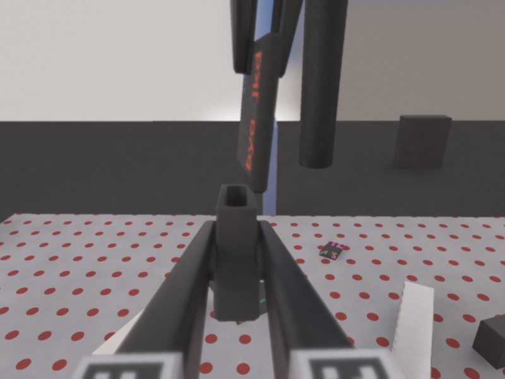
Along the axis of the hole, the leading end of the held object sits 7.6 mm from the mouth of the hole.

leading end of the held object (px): (249, 179)
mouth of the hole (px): (236, 194)
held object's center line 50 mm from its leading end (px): (262, 44)
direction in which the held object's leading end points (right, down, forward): [-0.09, 0.96, 0.28]
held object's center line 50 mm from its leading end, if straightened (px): (250, 45)
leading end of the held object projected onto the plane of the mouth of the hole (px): (249, 198)
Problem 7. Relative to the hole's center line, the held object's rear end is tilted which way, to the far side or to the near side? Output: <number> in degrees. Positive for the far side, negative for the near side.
-5
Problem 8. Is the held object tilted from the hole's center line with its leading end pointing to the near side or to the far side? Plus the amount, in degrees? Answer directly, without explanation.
far side, 5°
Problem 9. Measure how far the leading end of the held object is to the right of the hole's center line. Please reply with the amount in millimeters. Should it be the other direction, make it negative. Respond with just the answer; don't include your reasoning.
+5.1
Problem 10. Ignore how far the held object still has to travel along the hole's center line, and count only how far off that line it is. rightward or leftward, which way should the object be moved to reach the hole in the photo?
leftward
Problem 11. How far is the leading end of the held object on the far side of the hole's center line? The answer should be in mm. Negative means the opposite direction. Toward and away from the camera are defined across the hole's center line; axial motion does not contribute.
-8.0
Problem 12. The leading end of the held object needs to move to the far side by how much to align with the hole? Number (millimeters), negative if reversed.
+8.0
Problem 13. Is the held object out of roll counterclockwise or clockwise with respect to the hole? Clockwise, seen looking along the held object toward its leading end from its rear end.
counterclockwise
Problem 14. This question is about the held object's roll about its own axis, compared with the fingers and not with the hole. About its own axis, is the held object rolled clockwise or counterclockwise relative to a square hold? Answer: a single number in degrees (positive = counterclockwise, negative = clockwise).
0
